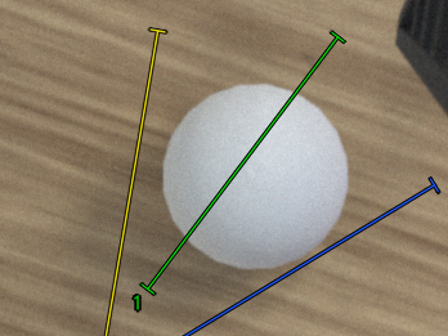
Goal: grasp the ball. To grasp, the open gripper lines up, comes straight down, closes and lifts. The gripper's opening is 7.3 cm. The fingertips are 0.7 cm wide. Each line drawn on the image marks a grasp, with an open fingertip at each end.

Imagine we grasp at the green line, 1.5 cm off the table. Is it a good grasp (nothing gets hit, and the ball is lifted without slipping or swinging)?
Yes.
